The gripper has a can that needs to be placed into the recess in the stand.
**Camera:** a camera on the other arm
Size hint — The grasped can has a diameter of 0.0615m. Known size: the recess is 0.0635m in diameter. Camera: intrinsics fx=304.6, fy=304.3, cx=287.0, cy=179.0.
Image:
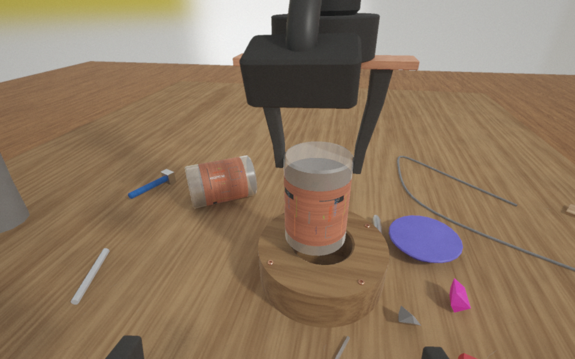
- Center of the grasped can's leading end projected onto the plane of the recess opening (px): (314, 242)
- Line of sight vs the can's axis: 49°
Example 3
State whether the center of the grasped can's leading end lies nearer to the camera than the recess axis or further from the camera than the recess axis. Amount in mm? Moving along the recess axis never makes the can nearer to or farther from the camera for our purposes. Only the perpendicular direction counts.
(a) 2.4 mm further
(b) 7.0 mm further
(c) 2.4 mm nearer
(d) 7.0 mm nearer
c
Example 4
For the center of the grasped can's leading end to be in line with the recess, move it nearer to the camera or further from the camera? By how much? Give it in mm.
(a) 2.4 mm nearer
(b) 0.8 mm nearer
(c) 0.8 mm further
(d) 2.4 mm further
d
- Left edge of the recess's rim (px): (292, 238)
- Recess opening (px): (322, 241)
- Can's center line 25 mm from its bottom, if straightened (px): (315, 216)
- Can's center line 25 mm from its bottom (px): (315, 216)
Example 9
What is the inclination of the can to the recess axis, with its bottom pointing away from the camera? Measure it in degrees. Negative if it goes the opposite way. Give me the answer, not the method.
0
